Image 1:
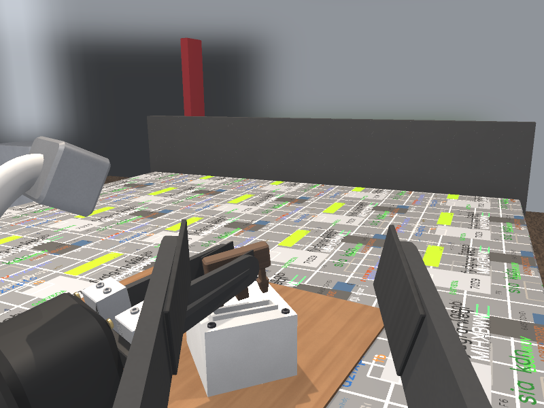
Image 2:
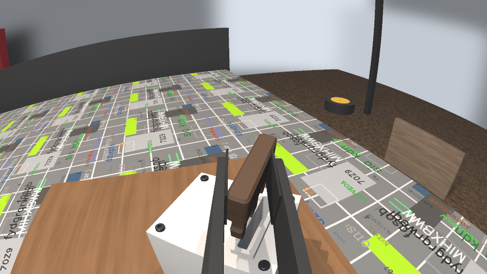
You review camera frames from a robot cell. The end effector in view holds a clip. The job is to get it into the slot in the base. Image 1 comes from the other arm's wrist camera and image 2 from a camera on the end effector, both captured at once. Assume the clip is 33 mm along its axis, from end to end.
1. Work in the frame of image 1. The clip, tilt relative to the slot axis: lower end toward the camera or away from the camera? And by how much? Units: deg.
Away, 10 degrees
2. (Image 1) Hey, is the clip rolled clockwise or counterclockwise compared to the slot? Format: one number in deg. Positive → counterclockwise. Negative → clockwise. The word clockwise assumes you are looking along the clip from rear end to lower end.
+2
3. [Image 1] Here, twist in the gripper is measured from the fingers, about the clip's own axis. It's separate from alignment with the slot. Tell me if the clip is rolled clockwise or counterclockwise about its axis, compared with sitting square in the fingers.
Clockwise
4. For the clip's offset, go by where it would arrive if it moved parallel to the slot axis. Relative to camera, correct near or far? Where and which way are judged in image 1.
Near
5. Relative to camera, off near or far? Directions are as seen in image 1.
Far
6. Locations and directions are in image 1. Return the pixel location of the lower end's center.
[242, 297]
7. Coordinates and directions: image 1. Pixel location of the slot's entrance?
[243, 306]
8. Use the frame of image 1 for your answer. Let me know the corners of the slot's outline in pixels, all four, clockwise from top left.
[212, 309], [270, 299], [273, 303], [214, 314]
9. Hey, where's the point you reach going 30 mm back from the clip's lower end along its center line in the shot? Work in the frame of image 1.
[236, 255]
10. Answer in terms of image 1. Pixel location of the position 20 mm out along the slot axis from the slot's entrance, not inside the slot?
[242, 276]
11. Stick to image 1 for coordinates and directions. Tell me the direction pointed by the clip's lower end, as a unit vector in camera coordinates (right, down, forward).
[0.09, 0.91, 0.39]
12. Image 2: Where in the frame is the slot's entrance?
[257, 220]
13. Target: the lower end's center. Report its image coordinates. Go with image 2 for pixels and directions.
[248, 210]
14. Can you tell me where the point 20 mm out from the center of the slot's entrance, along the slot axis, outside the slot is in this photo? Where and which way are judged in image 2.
[258, 189]
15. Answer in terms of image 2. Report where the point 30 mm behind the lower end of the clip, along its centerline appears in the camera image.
[254, 167]
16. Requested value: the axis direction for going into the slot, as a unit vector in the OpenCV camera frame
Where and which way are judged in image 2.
[0.01, 0.89, 0.45]
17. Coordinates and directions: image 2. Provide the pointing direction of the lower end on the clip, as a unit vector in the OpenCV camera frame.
[-0.06, 0.79, 0.60]
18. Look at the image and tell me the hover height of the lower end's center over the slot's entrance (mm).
4.0 mm
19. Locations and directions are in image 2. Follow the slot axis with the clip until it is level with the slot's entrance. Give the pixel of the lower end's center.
[248, 216]
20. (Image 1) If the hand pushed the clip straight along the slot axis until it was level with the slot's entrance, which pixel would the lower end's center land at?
[242, 303]
